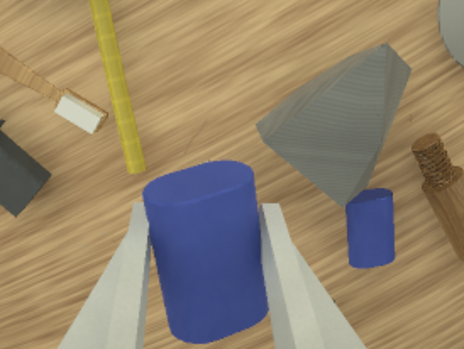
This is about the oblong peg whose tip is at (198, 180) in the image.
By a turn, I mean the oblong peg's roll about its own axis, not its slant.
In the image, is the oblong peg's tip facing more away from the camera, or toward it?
toward

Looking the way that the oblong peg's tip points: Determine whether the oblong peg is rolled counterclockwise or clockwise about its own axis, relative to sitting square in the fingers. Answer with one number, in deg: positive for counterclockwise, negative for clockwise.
-22
